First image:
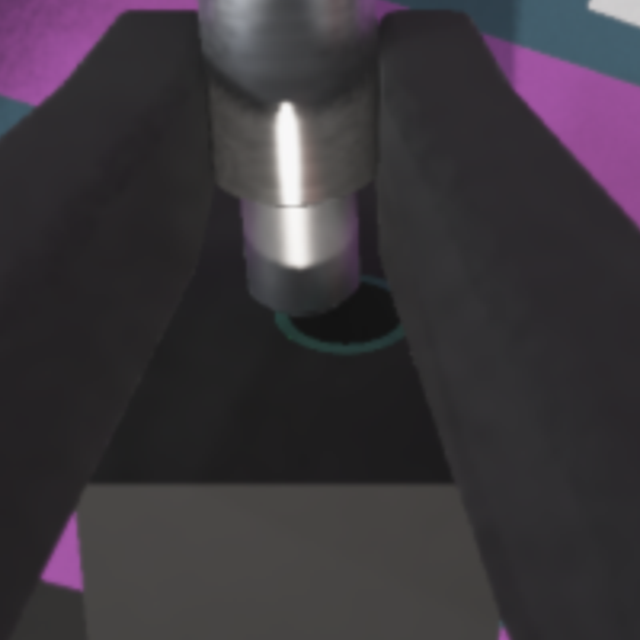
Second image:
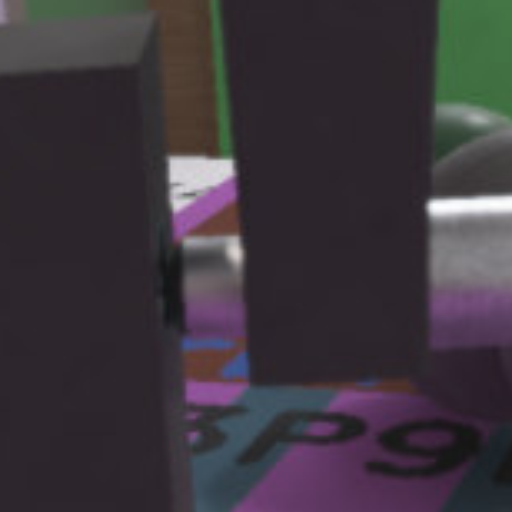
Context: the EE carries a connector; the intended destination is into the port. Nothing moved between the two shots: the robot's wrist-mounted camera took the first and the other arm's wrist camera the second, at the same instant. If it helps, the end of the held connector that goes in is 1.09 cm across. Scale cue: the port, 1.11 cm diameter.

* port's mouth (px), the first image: [345, 311]
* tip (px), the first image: [304, 295]
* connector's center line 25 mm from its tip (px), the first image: [290, 55]
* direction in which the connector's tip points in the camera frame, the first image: [0.04, 0.93, 0.36]
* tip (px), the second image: [170, 290]
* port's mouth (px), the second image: [164, 279]
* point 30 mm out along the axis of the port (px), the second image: [444, 262]
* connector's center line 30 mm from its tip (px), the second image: [443, 275]
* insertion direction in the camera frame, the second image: [-1.00, 0.04, 0.08]
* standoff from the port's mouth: 0.3 mm
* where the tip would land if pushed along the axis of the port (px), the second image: [167, 290]
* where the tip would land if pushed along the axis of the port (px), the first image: [304, 298]
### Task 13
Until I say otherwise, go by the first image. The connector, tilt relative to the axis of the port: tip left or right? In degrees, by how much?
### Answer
right, 2°
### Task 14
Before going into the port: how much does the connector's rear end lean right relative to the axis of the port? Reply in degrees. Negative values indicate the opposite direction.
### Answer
-2
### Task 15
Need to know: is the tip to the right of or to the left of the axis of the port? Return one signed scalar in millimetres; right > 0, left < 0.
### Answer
-4.0
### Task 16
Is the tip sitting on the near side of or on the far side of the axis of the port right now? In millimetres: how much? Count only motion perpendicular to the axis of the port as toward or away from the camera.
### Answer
far side, 2.4 mm
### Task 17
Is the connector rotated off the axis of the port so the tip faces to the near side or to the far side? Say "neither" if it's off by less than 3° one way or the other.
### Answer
neither
